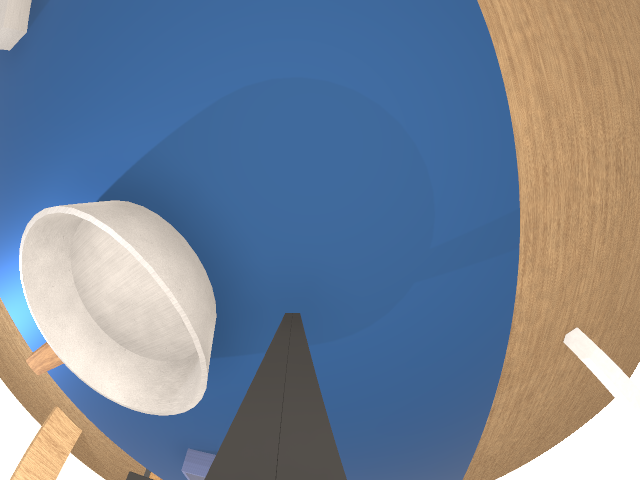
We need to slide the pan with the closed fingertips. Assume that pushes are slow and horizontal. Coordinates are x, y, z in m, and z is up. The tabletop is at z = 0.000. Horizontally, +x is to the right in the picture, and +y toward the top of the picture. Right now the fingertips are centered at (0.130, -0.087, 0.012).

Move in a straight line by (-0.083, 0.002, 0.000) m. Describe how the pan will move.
It slides along with almost no turn.
